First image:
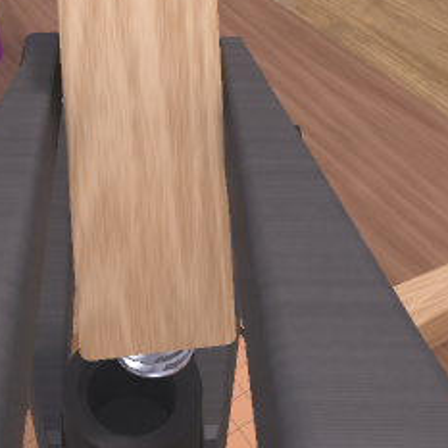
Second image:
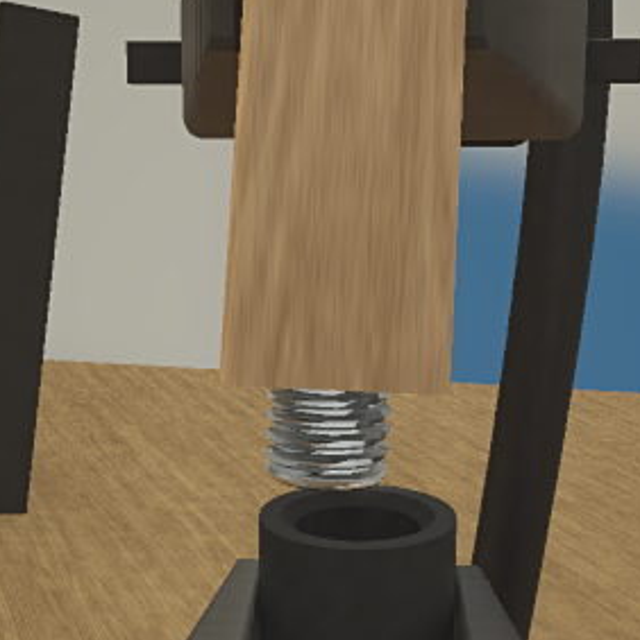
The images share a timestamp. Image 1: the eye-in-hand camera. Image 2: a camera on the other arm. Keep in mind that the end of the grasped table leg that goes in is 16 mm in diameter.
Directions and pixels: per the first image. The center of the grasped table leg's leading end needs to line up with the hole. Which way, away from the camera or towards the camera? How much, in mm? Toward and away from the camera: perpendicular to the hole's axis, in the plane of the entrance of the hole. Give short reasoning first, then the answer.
The first image: tip at (153, 342), hole at (132, 386)
The second image: tip at (325, 473), hole at (357, 513)
Let g be the gap along the axis, d the offset away from the first image's camera, and s the offset to the right in the first image
s ≈ 3.9 mm
In the first image it looks 7.1 mm out along the axis: 0.6 g + 0.8 d - 0.01 s = 7.1
In the second image it looks 5.0 mm out along the axis: 0.94 g - 0.33 d + 0.02 s = 5.0
Solving: g = 6.6 mm, d = 4.0 mm
=> Towards, 4.0 mm
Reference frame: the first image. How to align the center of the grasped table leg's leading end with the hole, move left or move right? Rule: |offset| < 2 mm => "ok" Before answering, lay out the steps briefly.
Tip at (153, 342), hole at (132, 386)
Gap along the axis ≈ 6.6 mm
Pushed straight in, it lands at (153, 367)
Its miss has a component of 20.8 px right
Scale that way ≈ 5.32 px/mm
Offset = 20.8 / 5.32 = 3.9 mm
=> Left
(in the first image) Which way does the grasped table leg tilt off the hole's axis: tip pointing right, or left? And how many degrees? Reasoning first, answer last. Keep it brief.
Tip at (153, 342)
50 mm back along its center line: (140, 129)
If it were straight, that would be at (154, 128)
The difference has a component of 14.6 px left
At about 6.07 px/mm, that's 14.6 / 6.07 = 2.4 mm
Its back end leans asin(2.4 / 50) = 3° that way, so its tip points right
=> Right, 3 degrees
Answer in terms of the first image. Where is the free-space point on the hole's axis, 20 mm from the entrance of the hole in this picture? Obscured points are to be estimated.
(131, 308)
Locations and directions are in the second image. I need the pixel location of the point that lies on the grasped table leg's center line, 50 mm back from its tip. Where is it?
(347, 72)
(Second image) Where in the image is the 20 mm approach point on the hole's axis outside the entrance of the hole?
(358, 366)
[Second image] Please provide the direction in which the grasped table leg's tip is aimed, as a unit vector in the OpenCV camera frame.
[-0.05, 0.98, 0.20]
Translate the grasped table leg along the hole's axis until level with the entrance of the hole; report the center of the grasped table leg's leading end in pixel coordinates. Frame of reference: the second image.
(325, 522)
